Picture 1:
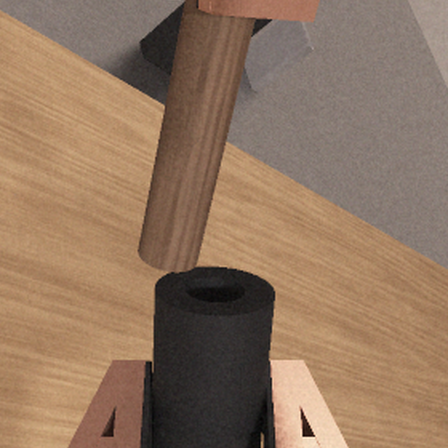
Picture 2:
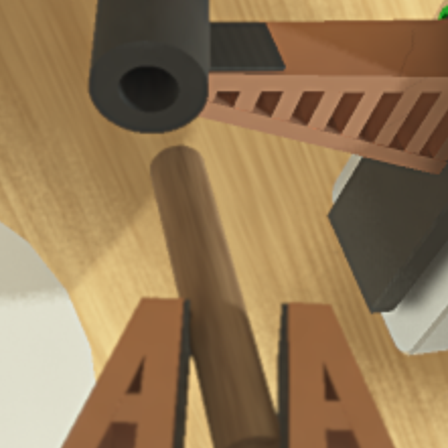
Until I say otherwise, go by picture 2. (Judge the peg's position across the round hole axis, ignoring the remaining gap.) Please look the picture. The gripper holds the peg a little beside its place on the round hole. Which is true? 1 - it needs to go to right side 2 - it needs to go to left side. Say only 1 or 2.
2

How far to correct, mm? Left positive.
3.8 mm

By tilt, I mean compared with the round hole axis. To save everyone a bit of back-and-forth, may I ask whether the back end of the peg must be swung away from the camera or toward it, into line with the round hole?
Away

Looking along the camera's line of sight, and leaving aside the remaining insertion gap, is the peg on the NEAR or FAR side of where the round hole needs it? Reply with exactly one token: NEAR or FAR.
FAR

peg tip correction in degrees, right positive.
10.2
